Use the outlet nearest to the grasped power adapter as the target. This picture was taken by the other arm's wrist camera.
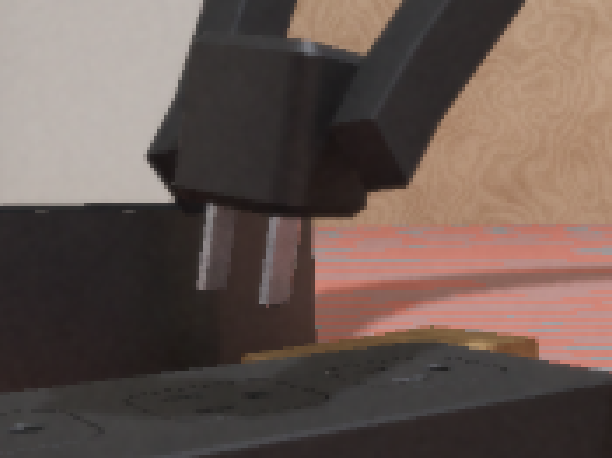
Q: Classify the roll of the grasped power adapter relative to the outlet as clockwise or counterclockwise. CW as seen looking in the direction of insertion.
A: Counterclockwise
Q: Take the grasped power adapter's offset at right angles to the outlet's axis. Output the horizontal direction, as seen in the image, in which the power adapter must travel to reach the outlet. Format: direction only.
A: left
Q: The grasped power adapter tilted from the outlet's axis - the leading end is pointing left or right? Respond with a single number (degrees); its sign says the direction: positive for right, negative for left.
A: -8.8
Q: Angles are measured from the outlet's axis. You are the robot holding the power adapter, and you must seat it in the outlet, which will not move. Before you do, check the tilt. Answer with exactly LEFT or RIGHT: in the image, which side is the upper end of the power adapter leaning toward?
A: RIGHT
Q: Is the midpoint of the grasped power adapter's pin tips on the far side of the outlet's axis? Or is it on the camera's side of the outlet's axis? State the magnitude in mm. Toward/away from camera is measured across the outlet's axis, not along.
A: Hard to tell from this view: probably between 1 mm to the camera's side and 12 mm to the far side. I'd look again from closer, or from another side.
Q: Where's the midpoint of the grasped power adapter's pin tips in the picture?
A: (259, 295)
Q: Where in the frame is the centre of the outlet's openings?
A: (227, 398)
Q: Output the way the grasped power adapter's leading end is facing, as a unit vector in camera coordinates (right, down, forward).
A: [-0.14, 0.99, 0.04]
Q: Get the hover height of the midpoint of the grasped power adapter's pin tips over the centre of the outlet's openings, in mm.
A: 17 mm
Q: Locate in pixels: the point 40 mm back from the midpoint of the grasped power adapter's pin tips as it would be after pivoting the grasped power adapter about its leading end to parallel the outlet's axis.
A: (253, 63)
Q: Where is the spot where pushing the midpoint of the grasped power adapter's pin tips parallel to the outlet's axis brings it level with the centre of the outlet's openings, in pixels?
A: (261, 394)
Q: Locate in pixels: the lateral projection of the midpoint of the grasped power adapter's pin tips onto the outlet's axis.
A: (224, 298)
